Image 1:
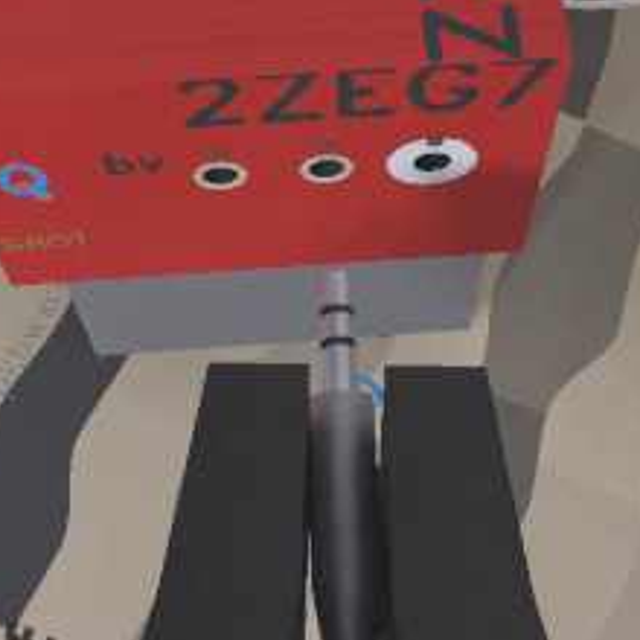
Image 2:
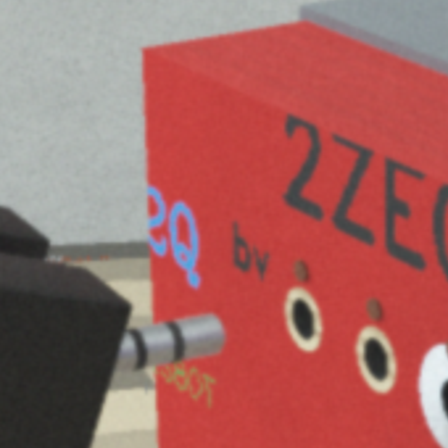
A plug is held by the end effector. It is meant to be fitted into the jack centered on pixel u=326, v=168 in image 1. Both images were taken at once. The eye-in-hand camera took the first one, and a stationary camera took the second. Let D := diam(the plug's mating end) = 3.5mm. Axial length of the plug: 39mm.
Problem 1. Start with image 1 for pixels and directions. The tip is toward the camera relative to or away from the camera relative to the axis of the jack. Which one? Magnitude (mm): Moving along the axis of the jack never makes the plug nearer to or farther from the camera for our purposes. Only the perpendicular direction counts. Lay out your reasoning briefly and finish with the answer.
Image 1: tip at (335, 273), jack at (326, 168)
Image 2: tip at (219, 332), jack at (376, 359)
Let g be the gap along the axis, d the offset away from image 1's camera, and s the offset to the right in image 1
s ≈ 0.0 mm
In image 1 it looks 10.9 mm out along the axis: 0.87 g + 0.5 d = 10.9
In image 2 it looks -5.6 mm across the axis (down is positive): 0.91 d + 0.42 s = -5.6
Solving: g = 16.1 mm, d = -6.2 mm
=> toward, 6.2 mm
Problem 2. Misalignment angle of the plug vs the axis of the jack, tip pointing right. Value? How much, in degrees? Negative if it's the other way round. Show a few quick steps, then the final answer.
Tip at (335, 273)
30 mm back along its center line: (347, 567)
If it were straight, that would be at (358, 569)
The difference has a component of 11.1 px left
At about 10.93 px/mm, that's 11.1 / 10.93 = 1.0 mm
Its back end leans asin(1.0 / 30) = 2° that way, so its tip points right
=> +2
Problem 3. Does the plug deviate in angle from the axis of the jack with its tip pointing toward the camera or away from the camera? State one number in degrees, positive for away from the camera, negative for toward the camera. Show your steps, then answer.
If it were straight, the plug would be seen about 65° from end-on
It's seen about 63° from end-on
Its back end leans 65 - 63 = 2° toward the camera, so its tip points away from the camera
=> +2
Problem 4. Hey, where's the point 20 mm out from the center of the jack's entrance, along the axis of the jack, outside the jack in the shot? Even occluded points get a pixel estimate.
(339, 332)
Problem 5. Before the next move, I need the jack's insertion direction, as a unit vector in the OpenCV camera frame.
[-0.08, -0.87, 0.49]
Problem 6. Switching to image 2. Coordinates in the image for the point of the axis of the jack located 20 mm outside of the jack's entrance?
(181, 410)
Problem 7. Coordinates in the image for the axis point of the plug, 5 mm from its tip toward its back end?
(166, 342)
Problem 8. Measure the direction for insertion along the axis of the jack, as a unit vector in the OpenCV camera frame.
[0.79, -0.21, 0.57]
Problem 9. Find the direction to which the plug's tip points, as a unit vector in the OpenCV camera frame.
[0.81, -0.18, 0.56]
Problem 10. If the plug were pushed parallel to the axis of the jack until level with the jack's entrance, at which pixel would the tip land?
(375, 294)
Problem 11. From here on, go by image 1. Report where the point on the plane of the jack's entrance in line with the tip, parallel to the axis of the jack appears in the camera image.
(324, 140)
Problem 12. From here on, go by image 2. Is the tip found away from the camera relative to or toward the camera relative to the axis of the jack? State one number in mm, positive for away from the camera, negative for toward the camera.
-2.6
